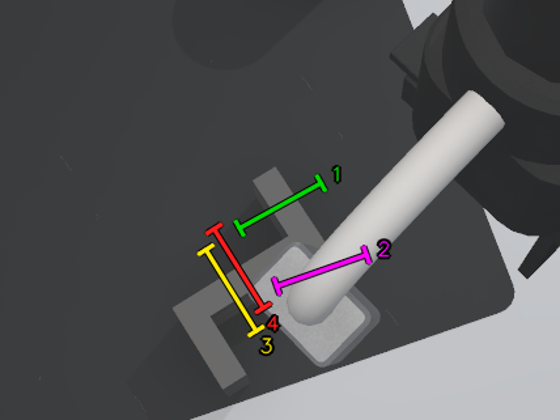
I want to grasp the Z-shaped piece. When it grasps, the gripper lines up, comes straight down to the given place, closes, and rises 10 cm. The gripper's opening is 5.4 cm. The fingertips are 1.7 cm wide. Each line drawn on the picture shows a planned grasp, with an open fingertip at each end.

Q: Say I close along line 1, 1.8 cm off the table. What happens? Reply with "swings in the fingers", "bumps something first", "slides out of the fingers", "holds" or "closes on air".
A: holds
